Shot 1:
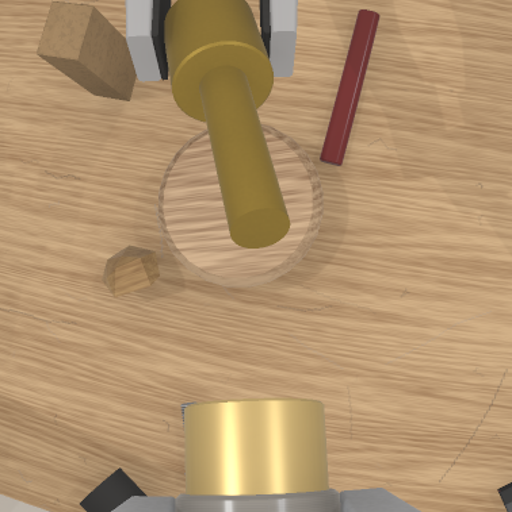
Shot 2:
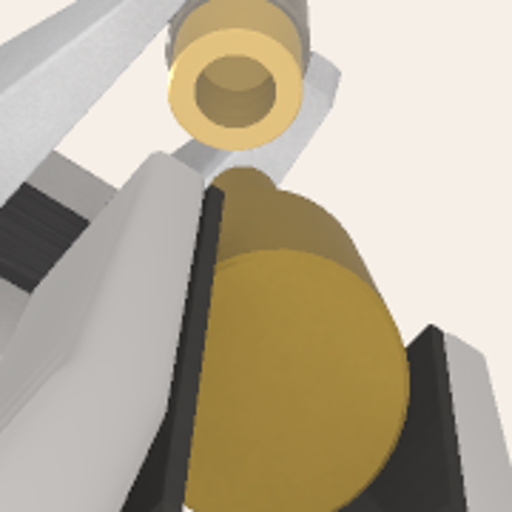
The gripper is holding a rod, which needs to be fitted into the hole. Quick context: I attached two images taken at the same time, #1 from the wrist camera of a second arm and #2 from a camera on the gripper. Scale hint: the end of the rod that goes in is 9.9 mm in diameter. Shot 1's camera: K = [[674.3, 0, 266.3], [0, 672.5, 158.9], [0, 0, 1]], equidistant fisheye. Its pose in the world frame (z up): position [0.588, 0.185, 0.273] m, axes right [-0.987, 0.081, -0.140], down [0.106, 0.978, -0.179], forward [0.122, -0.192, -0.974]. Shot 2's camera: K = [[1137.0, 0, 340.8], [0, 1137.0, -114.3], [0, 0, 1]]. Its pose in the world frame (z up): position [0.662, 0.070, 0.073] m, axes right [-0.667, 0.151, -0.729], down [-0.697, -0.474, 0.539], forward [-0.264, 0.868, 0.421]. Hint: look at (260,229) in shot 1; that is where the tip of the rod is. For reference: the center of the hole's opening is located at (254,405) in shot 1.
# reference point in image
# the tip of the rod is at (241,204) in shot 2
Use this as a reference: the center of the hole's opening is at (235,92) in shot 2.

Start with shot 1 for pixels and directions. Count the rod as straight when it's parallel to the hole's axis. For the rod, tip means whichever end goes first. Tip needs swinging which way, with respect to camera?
Away from the camera.
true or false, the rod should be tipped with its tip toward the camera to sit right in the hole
false
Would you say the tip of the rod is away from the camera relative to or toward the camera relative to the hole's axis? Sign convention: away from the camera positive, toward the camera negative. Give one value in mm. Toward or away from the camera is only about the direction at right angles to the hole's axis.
0
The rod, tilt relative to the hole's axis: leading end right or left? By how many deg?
right, 9.3°
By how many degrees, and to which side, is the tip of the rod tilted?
9.3° to the right
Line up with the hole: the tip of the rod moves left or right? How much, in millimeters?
left, 2 mm
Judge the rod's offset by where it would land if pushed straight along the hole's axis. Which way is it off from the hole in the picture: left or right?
Right
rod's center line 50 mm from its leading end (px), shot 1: (215,53)
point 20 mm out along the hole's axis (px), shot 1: (249,278)
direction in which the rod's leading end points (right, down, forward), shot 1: [0.20, 0.68, -0.70]
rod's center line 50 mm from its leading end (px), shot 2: (264,340)
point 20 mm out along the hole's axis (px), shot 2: (230,163)
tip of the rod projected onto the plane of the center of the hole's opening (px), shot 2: (246,97)
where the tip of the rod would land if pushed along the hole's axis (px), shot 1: (267,405)
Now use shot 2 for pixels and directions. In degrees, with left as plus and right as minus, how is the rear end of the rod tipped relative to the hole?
-2.7°
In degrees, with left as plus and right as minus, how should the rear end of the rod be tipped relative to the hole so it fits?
+2.7°
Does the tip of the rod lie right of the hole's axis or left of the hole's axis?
right
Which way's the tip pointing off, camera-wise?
Away from the camera.
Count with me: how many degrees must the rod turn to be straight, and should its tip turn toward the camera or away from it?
20.8 degrees, toward the camera.
